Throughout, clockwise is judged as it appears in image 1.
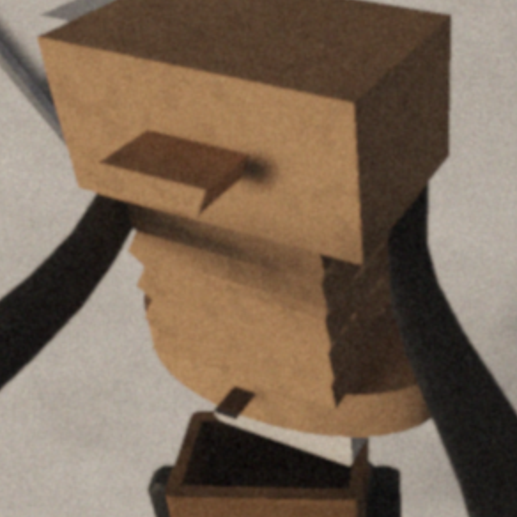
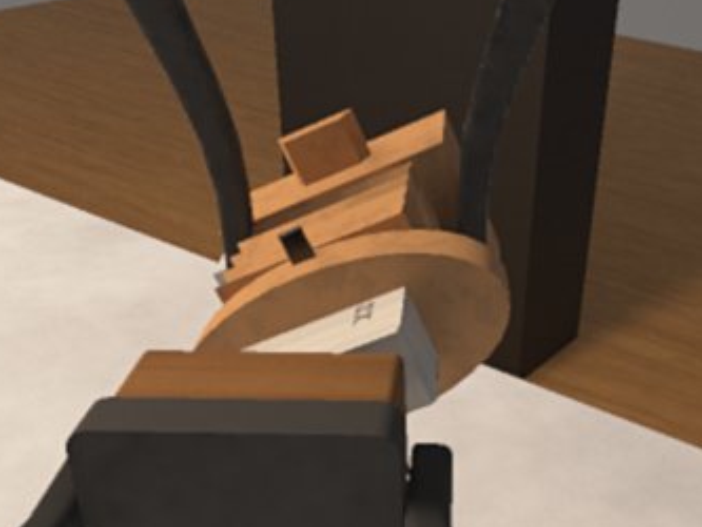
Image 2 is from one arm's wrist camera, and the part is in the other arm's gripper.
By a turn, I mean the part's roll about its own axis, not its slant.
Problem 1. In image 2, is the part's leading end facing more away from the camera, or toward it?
toward

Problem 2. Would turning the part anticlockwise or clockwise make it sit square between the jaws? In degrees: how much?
22 degrees anticlockwise

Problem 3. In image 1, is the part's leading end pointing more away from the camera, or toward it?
away

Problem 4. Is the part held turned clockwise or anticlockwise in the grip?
clockwise
